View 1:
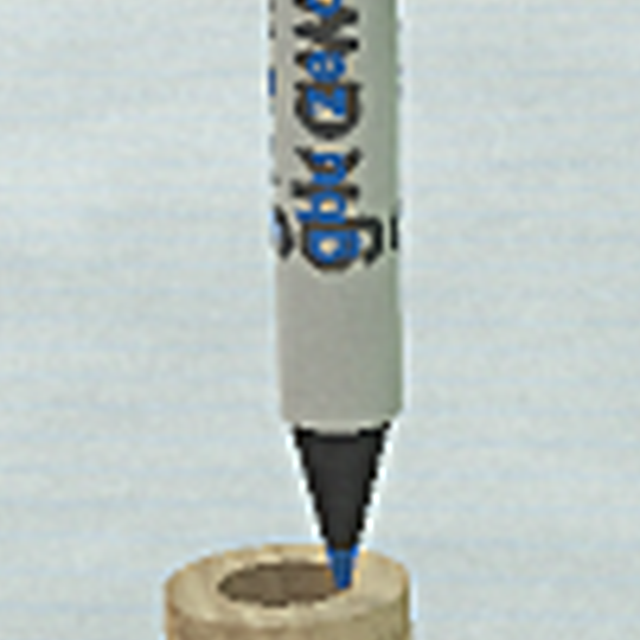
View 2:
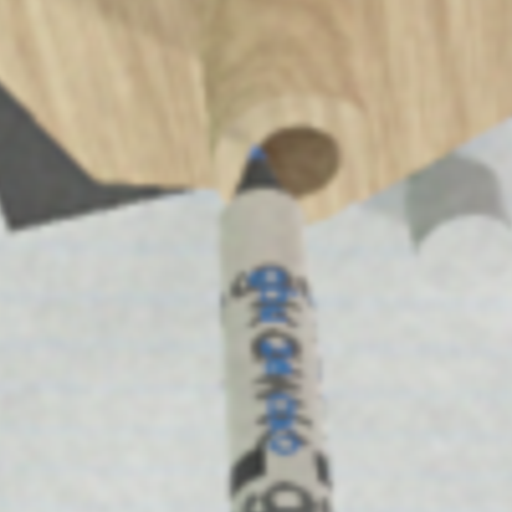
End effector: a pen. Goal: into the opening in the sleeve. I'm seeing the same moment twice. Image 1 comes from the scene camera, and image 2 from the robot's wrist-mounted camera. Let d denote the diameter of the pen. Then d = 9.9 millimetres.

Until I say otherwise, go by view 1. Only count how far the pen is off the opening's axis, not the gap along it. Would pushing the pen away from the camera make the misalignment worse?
No
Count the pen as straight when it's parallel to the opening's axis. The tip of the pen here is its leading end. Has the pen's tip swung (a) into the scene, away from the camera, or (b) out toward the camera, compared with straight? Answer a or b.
a
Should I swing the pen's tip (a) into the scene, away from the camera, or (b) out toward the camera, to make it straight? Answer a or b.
b
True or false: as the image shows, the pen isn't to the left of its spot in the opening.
True
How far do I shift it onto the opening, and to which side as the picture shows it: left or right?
4.6 mm to the left
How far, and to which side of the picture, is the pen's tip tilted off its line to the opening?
2° to the left
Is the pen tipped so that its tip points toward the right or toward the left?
Its tip points toward the left.
